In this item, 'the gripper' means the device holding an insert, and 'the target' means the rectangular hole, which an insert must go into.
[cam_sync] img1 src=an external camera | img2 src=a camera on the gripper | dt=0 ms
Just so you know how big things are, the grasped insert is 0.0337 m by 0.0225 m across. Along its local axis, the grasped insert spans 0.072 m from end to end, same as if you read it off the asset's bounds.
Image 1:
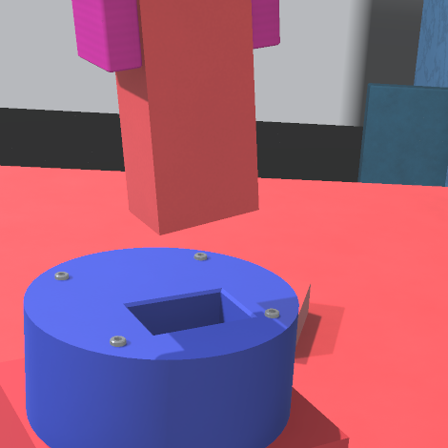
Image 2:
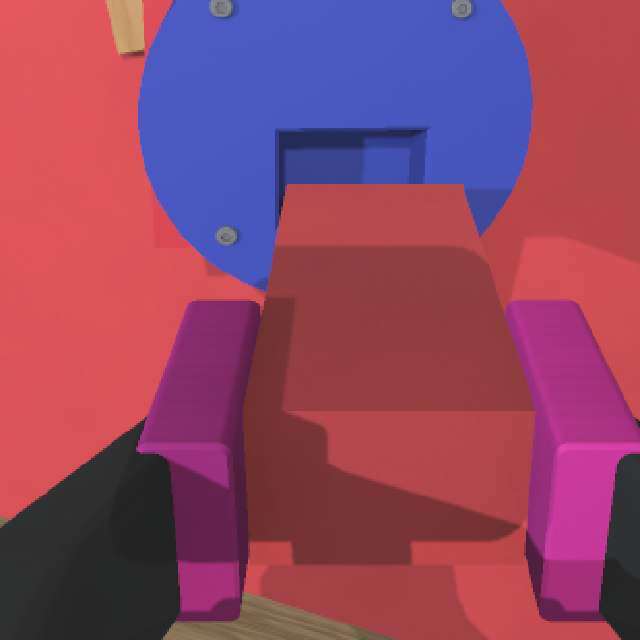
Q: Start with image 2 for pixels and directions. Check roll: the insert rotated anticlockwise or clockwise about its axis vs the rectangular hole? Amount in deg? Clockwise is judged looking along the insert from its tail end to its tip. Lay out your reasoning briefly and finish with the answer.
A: Across its tip, its midline runs from (288, 237) to (459, 237)
Matched to the rectangular hole, that would run from (288, 235) to (459, 239)
So it's rolled about 1° anticlockwise
So: 1° anticlockwise

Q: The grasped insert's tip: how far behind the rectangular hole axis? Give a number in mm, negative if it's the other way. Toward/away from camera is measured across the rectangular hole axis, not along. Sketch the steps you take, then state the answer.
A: Image 2: tip at (374, 237), rectangular hole at (353, 179)
Image 1: tip at (193, 210), rectangular hole at (189, 310)
Let g be the gap along the axis, d the offset away from image 2's camera, and s the offset to the right in image 2
s ≈ -0.1 mm
In image 2 it looks 12.2 mm out along the axis: 0.36 g + 0.93 d = 12.2
In image 1 it looks 30.8 mm out along the axis: 0.91 g - 0.29 d + 0.3 s = 30.8
Solving: g = 33.9 mm, d = 0.0 mm
So: 0.0

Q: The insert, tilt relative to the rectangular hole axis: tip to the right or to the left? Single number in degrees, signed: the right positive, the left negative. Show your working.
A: Tip at (374, 237)
50 mm back along its center line: (382, 384)
If it were straight, that would be at (425, 378)
The difference has a component of 42.4 px to the left
At about 7.02 px/mm, that's 42.4 / 7.02 = 6.0 mm
Its tail end leans asin(6.0 / 50) = 7° that way, so its tip points to the right
So: 7

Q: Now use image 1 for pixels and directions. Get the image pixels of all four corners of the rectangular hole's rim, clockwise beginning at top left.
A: (126, 304), (220, 289), (253, 316), (154, 333)

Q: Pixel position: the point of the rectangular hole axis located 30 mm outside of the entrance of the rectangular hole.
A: (193, 222)

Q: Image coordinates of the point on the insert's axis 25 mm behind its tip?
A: (188, 133)

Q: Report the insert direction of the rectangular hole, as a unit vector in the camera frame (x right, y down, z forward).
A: [-0.07, 0.94, 0.33]

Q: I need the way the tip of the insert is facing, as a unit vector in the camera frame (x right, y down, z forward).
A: [0.03, 0.91, 0.41]

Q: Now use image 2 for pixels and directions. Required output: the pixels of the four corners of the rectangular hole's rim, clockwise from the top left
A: (279, 132), (427, 131), (422, 222), (279, 226)

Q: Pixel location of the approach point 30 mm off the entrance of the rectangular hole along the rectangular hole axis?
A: (371, 229)

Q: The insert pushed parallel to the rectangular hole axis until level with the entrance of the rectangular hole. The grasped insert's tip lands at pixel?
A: (352, 179)

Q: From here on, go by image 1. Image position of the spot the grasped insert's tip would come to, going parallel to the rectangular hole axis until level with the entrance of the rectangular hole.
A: (189, 310)
